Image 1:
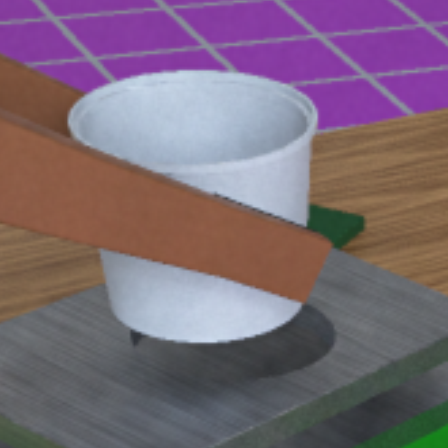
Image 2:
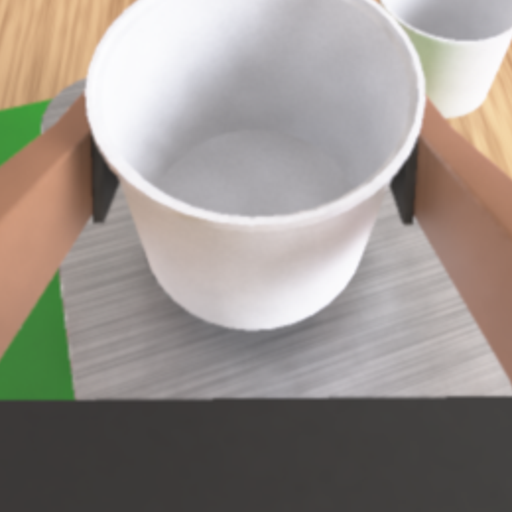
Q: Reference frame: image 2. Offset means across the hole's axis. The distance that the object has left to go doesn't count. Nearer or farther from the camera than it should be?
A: nearer
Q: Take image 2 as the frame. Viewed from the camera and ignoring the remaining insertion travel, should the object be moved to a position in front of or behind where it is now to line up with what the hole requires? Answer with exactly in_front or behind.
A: behind
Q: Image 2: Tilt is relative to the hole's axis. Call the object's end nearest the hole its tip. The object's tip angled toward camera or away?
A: away
